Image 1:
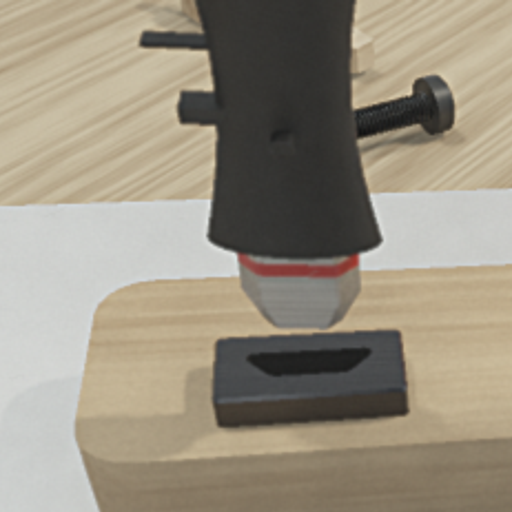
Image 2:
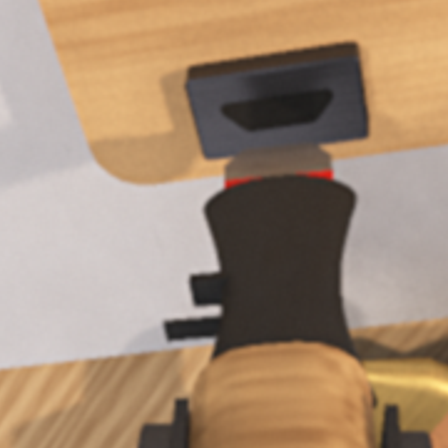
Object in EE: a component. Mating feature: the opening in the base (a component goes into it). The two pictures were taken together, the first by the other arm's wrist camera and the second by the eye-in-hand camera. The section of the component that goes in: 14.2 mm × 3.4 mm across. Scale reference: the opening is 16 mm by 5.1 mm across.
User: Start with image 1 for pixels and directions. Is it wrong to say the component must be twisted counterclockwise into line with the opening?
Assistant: No

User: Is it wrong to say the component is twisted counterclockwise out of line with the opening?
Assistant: Yes

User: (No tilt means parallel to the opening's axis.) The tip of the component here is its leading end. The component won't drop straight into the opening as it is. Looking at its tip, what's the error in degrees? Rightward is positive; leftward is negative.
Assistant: -2°

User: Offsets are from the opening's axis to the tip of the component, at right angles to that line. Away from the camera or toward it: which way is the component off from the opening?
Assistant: toward
